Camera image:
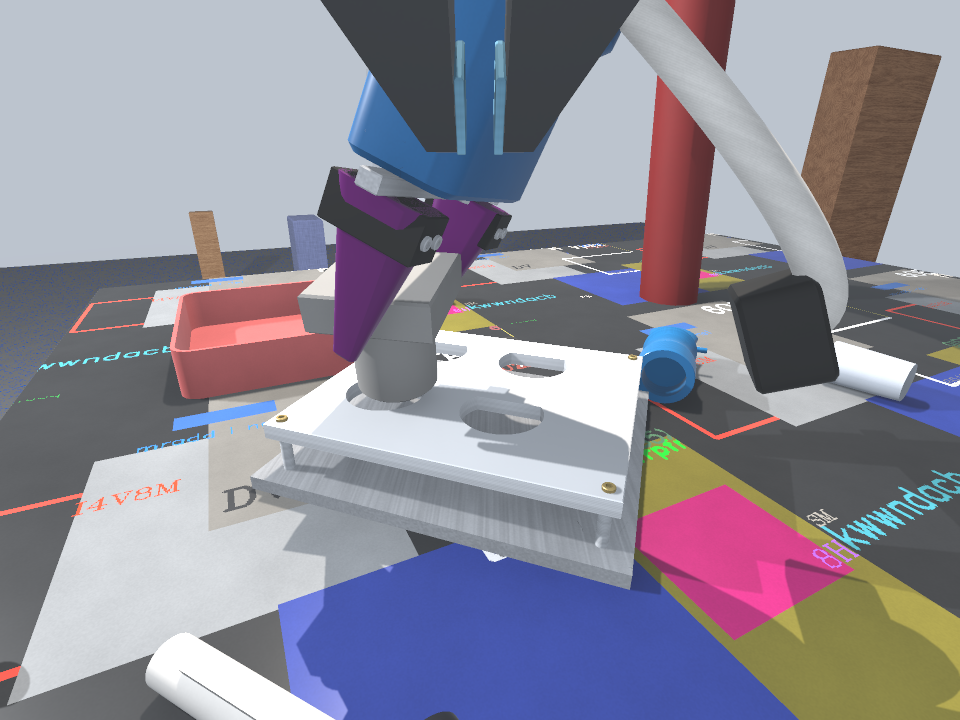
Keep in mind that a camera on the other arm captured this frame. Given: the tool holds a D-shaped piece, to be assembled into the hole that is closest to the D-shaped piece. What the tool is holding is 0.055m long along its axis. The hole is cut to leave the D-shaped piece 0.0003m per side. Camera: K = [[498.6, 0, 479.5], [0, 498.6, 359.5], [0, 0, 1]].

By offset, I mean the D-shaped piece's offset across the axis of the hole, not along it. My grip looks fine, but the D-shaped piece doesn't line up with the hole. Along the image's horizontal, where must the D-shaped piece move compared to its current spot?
To the left of it.

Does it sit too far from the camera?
No.

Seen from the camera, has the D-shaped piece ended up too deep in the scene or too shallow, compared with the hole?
Too shallow

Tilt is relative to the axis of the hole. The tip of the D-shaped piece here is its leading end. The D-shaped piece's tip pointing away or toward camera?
away

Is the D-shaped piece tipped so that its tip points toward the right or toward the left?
Its tip points toward the right.

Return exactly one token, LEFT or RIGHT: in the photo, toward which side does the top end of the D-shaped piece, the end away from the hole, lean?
LEFT

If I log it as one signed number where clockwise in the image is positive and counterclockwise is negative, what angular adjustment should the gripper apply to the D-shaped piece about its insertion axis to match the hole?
9°

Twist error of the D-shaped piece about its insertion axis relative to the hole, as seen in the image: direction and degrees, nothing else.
counterclockwise 9°

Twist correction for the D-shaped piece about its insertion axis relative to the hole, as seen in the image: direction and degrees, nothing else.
clockwise 9°
